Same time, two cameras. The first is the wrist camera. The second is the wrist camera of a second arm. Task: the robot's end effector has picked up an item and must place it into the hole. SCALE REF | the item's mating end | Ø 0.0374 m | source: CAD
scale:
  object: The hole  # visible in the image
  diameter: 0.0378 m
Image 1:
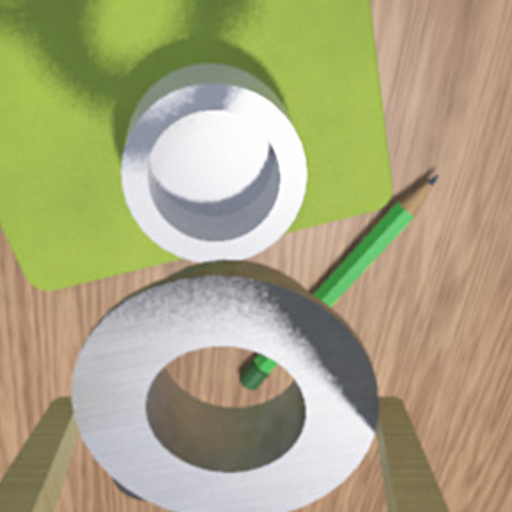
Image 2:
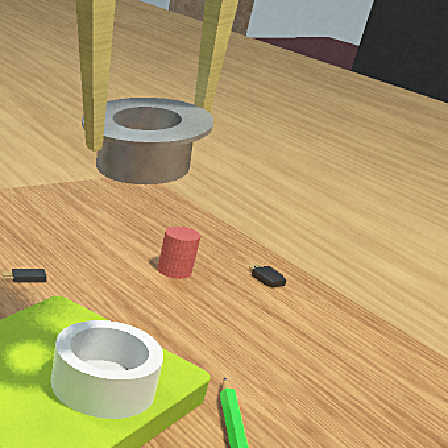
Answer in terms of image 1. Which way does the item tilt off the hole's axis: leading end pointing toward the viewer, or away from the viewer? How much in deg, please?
away, 0.5 degrees
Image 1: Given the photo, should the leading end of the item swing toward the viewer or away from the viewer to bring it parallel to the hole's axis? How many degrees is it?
toward, 0.5 degrees
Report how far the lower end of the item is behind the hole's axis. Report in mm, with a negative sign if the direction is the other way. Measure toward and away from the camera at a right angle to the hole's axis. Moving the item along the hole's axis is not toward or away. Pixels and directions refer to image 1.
0.1
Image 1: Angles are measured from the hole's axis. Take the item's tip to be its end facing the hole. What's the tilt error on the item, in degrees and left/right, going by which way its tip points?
6.2° right
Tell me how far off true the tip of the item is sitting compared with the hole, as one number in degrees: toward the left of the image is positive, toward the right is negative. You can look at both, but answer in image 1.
-6.2°
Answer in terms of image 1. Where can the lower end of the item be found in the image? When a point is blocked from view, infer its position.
(232, 350)
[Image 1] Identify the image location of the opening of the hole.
(215, 180)
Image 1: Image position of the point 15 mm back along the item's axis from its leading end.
(227, 398)
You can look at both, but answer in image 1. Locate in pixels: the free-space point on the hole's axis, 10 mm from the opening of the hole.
(216, 193)
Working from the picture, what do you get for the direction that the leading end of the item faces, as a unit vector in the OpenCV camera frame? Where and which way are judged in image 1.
[0.00, -0.60, 0.80]
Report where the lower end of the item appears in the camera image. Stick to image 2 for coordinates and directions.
(142, 165)
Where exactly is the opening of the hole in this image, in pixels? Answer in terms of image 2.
(109, 348)
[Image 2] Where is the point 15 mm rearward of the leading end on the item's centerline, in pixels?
(145, 128)
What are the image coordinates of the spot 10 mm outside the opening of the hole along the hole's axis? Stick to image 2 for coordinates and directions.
(112, 330)
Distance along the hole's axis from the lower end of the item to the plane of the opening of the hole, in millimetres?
88.7 mm
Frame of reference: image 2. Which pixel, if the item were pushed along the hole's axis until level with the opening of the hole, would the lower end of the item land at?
(109, 348)
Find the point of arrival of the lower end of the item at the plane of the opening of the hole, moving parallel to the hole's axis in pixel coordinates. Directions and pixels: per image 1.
(215, 180)
